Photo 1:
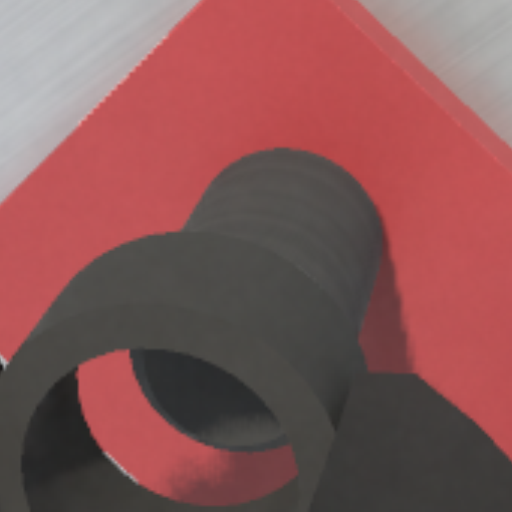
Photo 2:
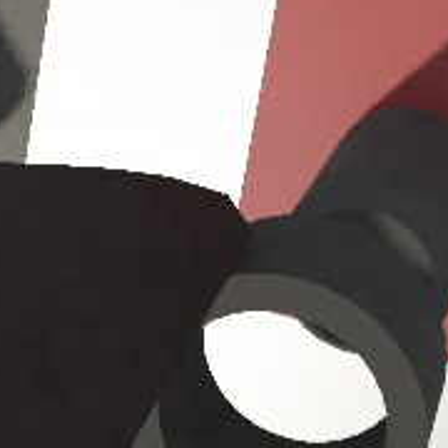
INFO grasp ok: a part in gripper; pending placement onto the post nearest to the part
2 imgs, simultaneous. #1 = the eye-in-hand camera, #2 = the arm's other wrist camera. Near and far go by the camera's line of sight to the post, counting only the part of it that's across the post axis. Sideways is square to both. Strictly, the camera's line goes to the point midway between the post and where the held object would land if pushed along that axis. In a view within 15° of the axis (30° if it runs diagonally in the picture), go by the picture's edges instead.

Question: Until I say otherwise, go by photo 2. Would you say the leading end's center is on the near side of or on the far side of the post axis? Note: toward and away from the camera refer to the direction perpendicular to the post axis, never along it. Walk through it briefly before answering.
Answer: Photo 2: leading end at (307, 345), post at (360, 279)
Photo 1: leading end at (202, 390), post at (232, 362)
Let g be the gap along the axis, d the offset away from photo 2's camera, and s the offset to the right in photo 2
s ≈ -1.8 mm
In photo 2 it looks 7.5 mm out along the axis: 0.54 g + 0.84 d + 0.01 s = 7.5
In photo 1 it looks 2.7 mm out along the axis: 0.56 g - 0.47 d + 0.68 s = 2.7
Solving: g = 9.4 mm, d = 2.9 mm
=> Far side
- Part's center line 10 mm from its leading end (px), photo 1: (163, 470)
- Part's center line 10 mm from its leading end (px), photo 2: (275, 411)
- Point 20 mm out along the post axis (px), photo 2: (302, 399)
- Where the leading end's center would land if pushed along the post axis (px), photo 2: (334, 293)
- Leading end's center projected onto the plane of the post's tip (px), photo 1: (231, 327)
